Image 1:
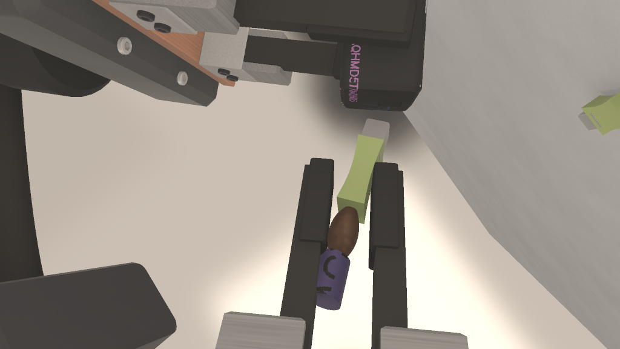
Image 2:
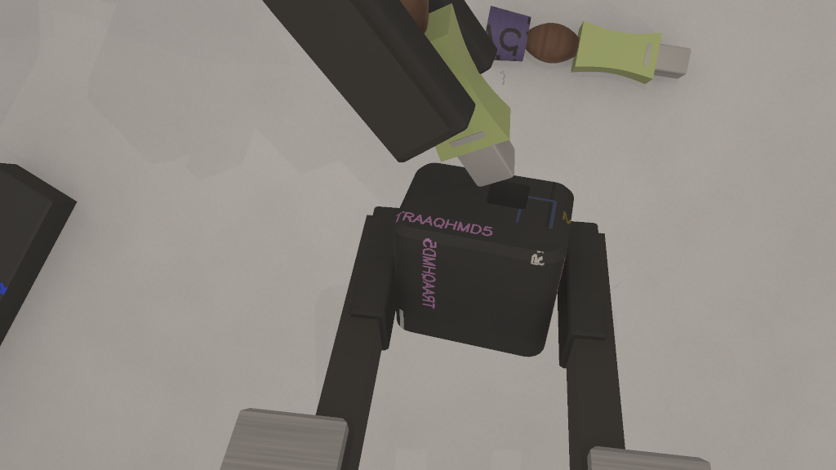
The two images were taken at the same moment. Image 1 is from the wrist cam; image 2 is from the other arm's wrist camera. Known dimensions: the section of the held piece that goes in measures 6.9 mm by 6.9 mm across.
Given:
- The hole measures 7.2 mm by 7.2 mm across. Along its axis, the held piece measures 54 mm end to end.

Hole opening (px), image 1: (389, 104)
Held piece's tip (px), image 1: (378, 127)
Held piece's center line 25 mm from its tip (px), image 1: (354, 198)
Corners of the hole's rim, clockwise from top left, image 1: (378, 100), (403, 102), (400, 107), (376, 105)
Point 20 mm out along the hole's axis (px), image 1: (385, 170)
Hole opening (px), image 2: (508, 194)
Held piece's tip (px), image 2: (496, 168)
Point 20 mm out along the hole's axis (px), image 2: (521, 96)
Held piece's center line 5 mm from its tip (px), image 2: (484, 148)
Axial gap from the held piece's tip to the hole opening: 8 mm
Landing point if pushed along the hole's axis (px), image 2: (492, 202)
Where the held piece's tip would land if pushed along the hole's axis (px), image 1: (379, 101)
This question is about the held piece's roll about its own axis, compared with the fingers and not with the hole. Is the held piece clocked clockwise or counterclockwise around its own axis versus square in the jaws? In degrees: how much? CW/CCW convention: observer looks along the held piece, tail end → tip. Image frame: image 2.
3 degrees counterclockwise
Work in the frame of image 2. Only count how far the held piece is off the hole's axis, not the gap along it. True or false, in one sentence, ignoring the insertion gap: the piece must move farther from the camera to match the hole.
True, it must move farther from the camera.
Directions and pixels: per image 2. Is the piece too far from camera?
No
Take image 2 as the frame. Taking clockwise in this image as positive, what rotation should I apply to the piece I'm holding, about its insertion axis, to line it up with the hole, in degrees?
+6°
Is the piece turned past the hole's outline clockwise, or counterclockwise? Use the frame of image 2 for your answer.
counterclockwise
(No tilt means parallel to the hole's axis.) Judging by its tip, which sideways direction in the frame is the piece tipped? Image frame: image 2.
Right
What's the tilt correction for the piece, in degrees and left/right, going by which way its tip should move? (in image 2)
28° left
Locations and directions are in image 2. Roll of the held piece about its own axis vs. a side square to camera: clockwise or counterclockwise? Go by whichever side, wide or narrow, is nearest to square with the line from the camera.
Clockwise
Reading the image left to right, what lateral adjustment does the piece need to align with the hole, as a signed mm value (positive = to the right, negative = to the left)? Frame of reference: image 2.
+3 mm
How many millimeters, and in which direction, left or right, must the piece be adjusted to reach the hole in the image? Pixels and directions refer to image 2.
3 mm, right
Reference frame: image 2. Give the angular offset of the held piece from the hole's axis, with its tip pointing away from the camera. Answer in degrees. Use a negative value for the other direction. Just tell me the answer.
12
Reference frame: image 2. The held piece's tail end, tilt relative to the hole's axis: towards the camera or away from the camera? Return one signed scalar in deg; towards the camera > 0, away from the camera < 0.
12
